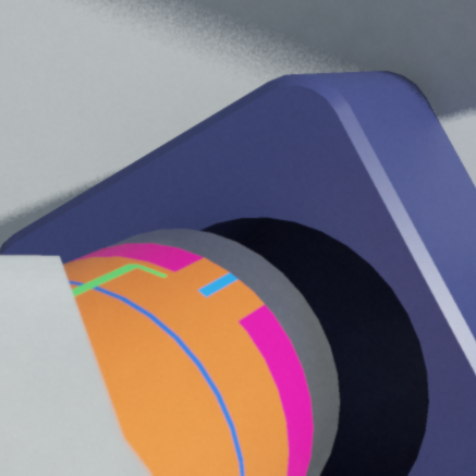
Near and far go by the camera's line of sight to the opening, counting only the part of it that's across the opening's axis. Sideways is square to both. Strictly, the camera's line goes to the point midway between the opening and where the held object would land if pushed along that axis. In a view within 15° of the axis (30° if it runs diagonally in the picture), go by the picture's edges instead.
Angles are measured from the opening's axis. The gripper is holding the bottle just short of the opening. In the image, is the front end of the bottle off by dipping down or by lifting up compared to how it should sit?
up
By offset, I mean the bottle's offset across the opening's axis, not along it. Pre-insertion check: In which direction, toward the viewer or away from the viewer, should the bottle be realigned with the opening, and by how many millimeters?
Toward the viewer, 6.0 mm
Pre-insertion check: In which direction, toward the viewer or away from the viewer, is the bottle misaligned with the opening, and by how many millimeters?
Away from the viewer, 6.0 mm
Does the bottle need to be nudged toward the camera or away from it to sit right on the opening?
Toward it
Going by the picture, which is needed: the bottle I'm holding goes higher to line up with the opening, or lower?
lower
